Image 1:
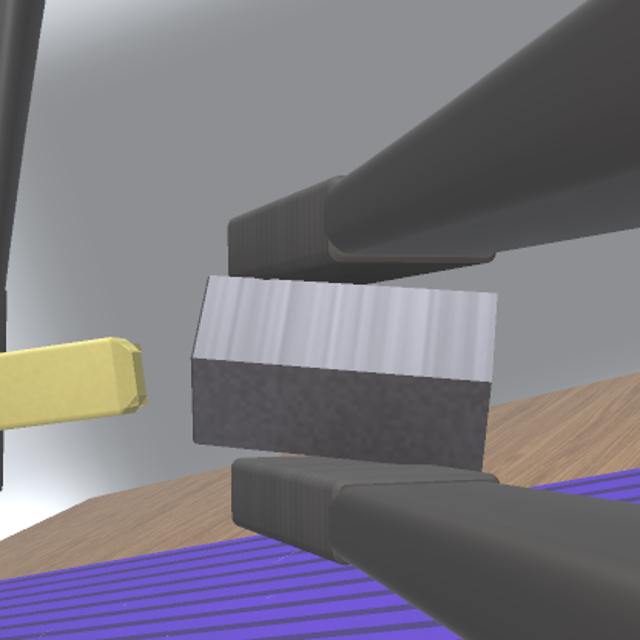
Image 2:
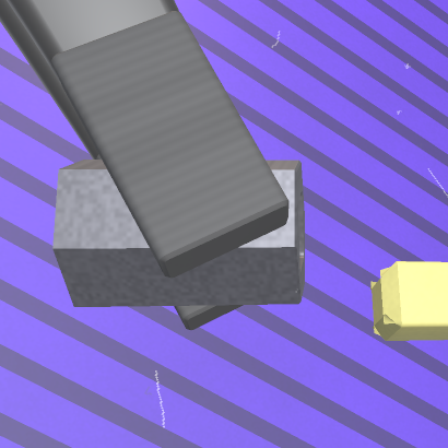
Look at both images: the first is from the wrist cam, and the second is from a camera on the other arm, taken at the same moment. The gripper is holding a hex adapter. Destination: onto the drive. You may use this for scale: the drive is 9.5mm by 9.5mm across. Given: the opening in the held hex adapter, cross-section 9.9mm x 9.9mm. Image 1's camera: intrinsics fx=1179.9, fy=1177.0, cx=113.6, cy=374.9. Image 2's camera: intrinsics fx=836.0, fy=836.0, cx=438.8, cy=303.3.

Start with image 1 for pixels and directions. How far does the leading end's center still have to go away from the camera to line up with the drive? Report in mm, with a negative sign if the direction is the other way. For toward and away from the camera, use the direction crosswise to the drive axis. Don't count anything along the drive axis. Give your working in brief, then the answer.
Image 1: leading end at (209, 361), drive at (139, 373)
Image 2: leading end at (301, 230), drive at (377, 302)
Let g be the gap along the axis, d the offset away from image 1's camera, and s the offset downward in image 1
s ≈ -0.3 mm
In image 1 it looks 8.0 mm out along the axis: 0.98 g + 0.2 d = 8.0
In image 2 it looks -10.1 mm across the axis (down is positive): 0.96 d + 0.29 s = -10.1
Solving: g = 10.3 mm, d = -10.4 mm
Answer: +10.4
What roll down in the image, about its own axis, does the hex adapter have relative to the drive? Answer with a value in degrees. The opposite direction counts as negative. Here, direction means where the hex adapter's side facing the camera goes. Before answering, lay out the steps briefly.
Across its leading end, its midline runs from (193, 438) to (223, 289)
Matched to the drive, that would run from (201, 448) to (216, 273)
So it's rolled about 32° up in the image
Answer: -32
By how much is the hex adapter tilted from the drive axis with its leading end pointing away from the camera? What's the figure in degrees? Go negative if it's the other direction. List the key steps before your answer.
If it were straight, the hex adapter would be seen about 82° from end-on
It's seen about 79° from end-on
Its back end leans 82 - 79 = 3° toward the camera, so its leading end points away from the camera
Answer: +3
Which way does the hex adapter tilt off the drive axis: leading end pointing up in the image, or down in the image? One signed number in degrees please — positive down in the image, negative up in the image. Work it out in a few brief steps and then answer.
Leading end at (209, 361)
30 mm back along its center line: (486, 383)
If it were straight, that would be at (483, 323)
The difference has a component of 60.1 px down in the image
At about 9.33 px/mm, that's 60.1 / 9.33 = 6.4 mm
Its back end leans asin(6.4 / 30) = 12° that way, so its leading end points up in the image
Answer: -12
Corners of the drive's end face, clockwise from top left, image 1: (128, 341), (141, 343), (149, 403), (136, 405)
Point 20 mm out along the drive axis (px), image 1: (301, 351)
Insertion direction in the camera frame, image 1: [-0.97, 0.13, 0.22]
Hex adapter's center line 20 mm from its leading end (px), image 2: (155, 231)
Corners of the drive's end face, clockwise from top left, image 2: (382, 267), (385, 321), (372, 335), (369, 283)
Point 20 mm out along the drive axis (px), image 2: (232, 302)
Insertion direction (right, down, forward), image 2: [0.95, 0.00, 0.32]
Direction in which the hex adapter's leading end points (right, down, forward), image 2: [0.99, -0.01, 0.10]
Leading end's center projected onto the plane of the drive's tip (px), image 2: (372, 232)
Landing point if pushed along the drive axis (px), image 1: (120, 373)
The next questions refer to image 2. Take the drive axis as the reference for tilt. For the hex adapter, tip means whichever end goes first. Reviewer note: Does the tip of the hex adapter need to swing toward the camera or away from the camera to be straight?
The tip needs to swing 13° away from the camera.
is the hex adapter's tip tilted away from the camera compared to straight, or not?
no
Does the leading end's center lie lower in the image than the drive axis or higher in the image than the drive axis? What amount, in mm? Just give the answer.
Higher, 9.9 mm
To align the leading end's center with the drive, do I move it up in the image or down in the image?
Down
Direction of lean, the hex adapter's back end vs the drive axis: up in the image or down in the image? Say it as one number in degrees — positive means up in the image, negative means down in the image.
-1
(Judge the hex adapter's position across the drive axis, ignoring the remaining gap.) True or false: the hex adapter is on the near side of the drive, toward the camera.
False
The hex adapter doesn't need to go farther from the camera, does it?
No, it doesn't.
